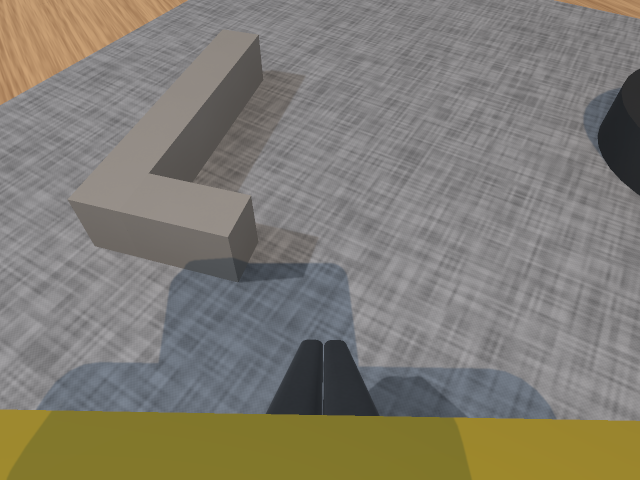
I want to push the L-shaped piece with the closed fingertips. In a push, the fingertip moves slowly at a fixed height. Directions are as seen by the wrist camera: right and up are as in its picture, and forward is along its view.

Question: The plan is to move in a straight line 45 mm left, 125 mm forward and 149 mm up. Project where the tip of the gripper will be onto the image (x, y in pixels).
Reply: [239, 31]

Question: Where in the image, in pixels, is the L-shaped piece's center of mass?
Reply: [188, 146]

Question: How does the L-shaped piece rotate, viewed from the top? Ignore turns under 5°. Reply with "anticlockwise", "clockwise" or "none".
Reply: anticlockwise

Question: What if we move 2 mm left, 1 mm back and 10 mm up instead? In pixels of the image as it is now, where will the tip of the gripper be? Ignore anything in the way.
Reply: [316, 327]

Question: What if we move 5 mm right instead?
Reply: [340, 363]
